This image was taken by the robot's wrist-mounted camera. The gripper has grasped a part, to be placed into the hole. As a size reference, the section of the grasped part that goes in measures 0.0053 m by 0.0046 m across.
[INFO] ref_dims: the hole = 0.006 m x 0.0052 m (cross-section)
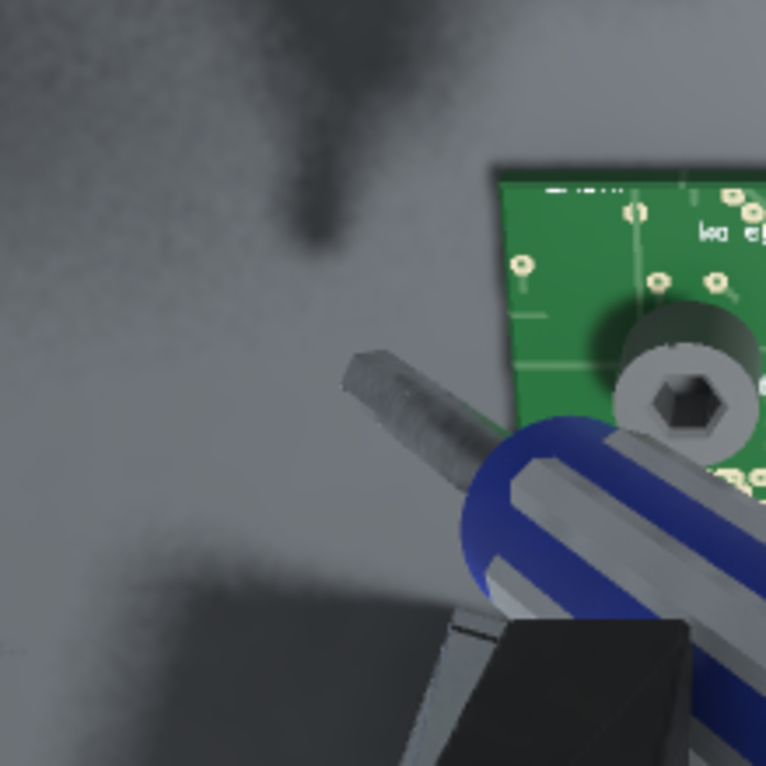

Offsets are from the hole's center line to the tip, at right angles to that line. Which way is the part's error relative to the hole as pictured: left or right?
Left

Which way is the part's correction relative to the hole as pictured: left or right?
Right

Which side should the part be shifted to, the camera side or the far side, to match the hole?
The far side, 2 mm.

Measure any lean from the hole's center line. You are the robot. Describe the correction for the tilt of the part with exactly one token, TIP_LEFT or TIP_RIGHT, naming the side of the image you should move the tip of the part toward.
TIP_RIGHT

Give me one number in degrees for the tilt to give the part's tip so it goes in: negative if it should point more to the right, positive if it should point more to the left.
-22.4°

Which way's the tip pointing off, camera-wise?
Away from the camera.

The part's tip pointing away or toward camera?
away
